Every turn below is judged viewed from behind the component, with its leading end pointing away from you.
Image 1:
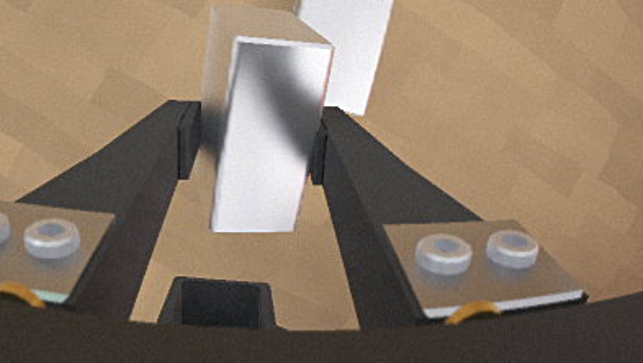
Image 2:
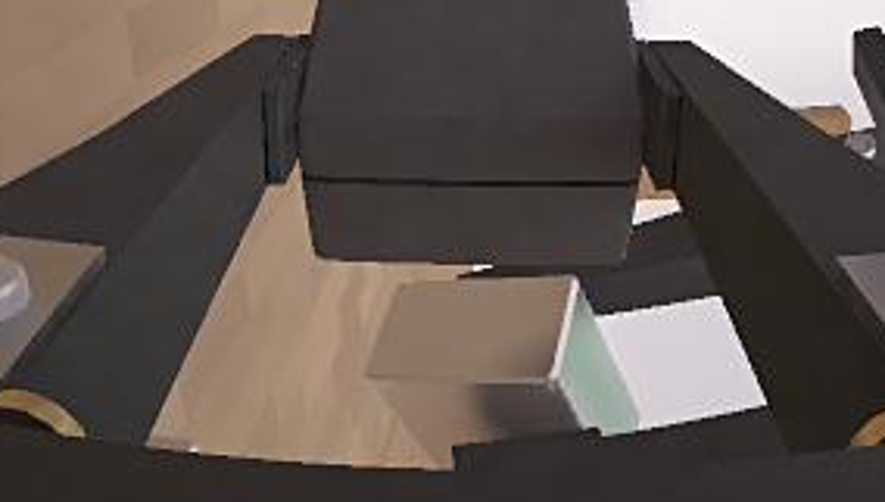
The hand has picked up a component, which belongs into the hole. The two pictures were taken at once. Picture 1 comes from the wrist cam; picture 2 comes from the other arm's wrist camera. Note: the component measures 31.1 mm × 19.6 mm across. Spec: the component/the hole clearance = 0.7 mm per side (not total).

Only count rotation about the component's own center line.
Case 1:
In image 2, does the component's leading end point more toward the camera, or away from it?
toward
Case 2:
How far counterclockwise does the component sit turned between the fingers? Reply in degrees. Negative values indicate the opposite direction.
+13.2
